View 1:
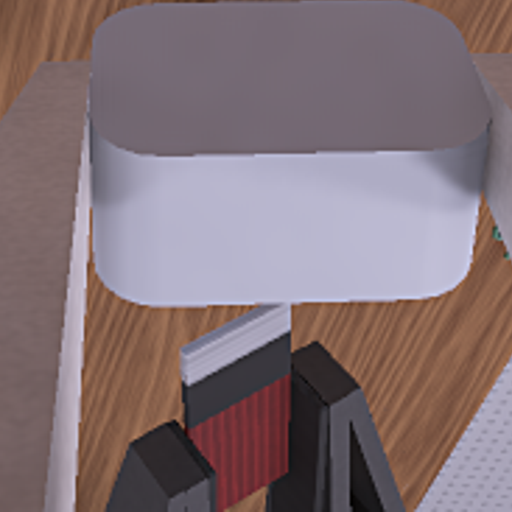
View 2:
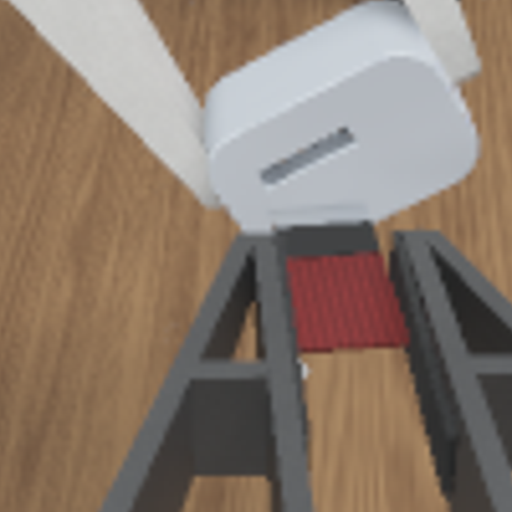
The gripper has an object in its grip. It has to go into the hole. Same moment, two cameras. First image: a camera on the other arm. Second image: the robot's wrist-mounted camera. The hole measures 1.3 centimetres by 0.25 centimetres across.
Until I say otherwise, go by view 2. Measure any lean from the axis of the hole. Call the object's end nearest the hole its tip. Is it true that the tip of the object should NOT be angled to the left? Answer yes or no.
yes
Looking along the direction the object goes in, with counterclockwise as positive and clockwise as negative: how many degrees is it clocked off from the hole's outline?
-29°
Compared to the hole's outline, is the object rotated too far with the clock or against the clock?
with
